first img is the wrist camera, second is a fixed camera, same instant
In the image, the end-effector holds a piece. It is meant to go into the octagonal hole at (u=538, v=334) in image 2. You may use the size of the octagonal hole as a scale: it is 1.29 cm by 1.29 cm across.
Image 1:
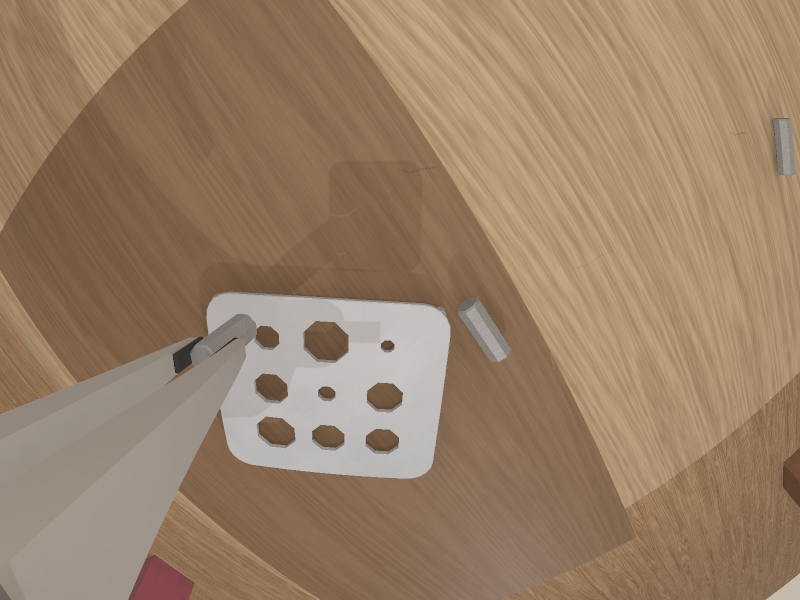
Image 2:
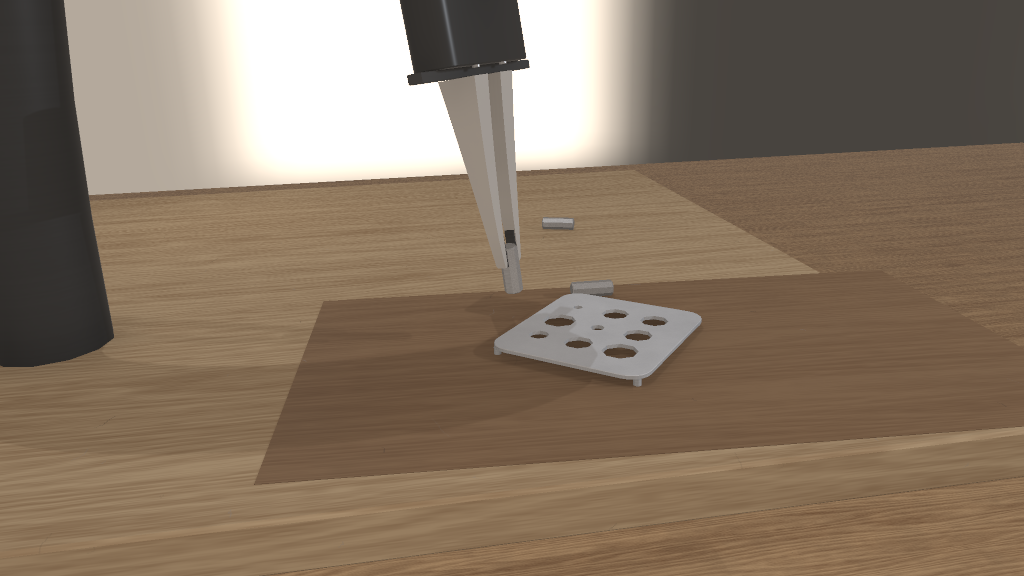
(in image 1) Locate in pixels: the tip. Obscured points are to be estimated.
x=244, y=326
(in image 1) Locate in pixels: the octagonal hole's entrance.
x=266, y=338
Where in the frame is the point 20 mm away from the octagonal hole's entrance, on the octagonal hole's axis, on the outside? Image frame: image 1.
x=254, y=357
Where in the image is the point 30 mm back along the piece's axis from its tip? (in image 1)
x=207, y=357
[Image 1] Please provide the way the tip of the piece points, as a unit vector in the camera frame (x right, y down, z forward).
[0.13, -0.31, 0.94]
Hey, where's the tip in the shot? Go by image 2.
x=514, y=290
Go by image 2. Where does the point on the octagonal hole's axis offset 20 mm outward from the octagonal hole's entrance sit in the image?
x=538, y=306
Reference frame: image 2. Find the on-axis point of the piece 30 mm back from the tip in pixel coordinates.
x=508, y=249
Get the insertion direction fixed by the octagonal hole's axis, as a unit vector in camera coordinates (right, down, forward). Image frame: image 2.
[0.02, 0.95, 0.33]
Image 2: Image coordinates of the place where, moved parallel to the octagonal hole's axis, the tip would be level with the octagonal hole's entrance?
x=515, y=329
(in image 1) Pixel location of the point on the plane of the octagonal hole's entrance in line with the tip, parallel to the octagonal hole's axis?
x=264, y=301
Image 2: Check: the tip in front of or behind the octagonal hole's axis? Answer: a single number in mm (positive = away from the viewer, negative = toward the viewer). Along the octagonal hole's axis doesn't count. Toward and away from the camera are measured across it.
+9.9
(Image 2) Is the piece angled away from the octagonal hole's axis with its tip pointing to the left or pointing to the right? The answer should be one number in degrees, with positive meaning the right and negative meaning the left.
+6
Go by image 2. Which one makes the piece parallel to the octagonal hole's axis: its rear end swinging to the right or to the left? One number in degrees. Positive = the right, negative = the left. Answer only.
+6
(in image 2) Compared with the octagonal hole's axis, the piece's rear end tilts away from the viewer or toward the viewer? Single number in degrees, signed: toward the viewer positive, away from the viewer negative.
+6
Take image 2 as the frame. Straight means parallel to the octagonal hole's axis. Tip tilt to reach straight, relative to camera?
6° toward the camera.
